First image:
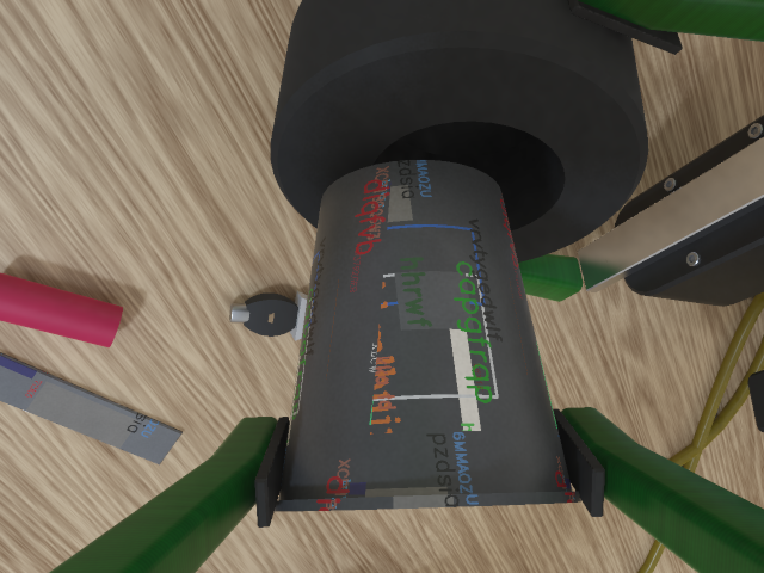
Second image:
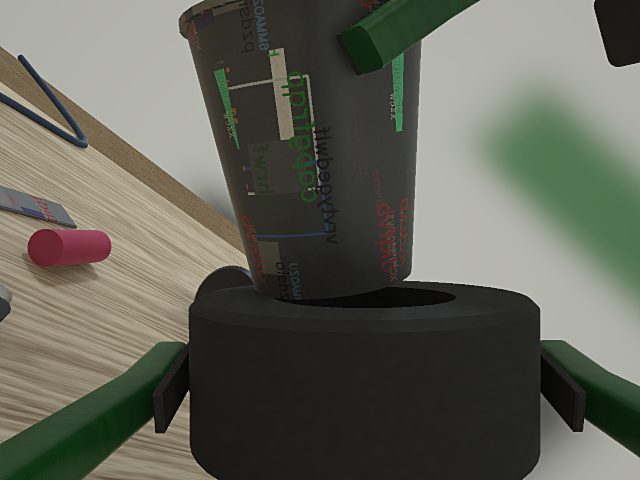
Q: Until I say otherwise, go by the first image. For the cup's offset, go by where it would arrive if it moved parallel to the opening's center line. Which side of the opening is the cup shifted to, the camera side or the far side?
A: The far side, 2 mm.
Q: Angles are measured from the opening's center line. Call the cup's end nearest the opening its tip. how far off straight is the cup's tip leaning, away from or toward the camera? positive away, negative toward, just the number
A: -10°
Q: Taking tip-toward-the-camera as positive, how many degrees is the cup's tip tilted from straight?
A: 10 degrees
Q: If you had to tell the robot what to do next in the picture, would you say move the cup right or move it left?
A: I'd say move it right.
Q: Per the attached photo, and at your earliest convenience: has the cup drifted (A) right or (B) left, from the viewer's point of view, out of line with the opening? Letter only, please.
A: B
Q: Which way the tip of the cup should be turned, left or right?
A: It should be turned to the right.
